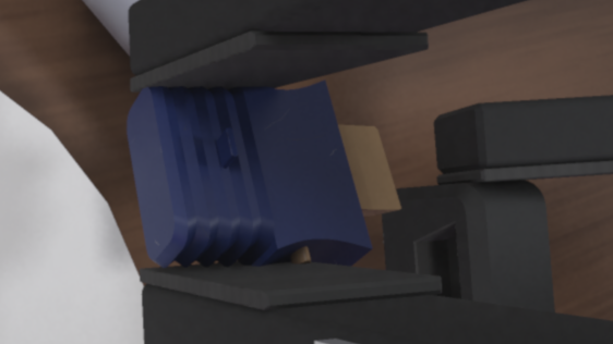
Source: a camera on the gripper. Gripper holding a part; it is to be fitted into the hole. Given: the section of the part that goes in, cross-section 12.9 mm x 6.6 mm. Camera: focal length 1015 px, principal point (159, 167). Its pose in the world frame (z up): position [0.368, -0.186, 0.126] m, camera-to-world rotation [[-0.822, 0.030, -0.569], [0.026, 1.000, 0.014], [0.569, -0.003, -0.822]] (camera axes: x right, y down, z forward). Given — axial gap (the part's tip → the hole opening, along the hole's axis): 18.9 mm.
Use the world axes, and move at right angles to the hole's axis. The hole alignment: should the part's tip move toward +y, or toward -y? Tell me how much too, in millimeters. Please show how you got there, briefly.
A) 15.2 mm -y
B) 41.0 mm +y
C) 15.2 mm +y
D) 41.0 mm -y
Move toward the bottom of the picture ≈ 14.4 mm, along [0.00, 0.99, 0.12]
Move away from the viewer ≈ 8.0 mm, along [-0.02, 0.12, -0.99]
y: 14.4 × 0.99 + 8.0 × 0.12 = 15.2 mm
Answer: C
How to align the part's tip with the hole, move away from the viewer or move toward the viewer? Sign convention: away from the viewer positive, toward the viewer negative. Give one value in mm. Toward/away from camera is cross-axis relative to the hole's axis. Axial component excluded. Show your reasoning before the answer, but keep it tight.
Tip at (377, 178), hole at (437, 272)
Gap along the axis ≈ 18.9 mm
Pushed straight in, it lands at (468, 174)
Its miss has a component of 41.9 px toward the viewer
Scale that way ≈ 5.21 px/mm
Offset = 41.9 / 5.21 = 8.0 mm
Answer: 8.0
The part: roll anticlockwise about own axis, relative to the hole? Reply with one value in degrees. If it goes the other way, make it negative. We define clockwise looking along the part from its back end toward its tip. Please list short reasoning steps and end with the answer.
Across its tip, its midline runs from (366, 142) to (388, 216)
Matched to the hole, that would run from (376, 136) to (378, 221)
So it's rolled about 25° anticlockwise
Answer: 25
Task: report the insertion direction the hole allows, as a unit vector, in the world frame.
[-1.00, 0.00, 0.02]
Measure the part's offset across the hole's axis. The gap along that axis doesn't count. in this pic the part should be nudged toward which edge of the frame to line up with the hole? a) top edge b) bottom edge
b
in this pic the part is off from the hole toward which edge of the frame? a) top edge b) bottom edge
a
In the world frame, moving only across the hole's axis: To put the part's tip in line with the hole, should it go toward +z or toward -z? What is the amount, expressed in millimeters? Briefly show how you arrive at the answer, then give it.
Move toward the bottom of the picture ≈ 14.4 mm, along [0.00, 0.99, 0.12]
Move away from the viewer ≈ 8.0 mm, along [-0.02, 0.12, -0.99]
z: 14.4 × 0.12 + 8.0 × -0.99 = -6.2 mm
Answer: -z, 6.2 mm
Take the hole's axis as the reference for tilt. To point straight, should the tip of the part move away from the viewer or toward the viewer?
away
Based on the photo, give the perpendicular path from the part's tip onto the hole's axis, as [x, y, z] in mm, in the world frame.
[-0.1, 15.2, -6.3]
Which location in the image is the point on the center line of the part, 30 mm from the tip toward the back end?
(178, 172)
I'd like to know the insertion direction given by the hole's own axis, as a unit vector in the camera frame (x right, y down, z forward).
[0.83, -0.03, 0.55]
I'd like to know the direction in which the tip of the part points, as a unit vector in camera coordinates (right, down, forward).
[0.93, 0.03, 0.38]
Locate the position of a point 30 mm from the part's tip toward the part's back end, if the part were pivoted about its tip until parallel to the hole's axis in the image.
(202, 187)
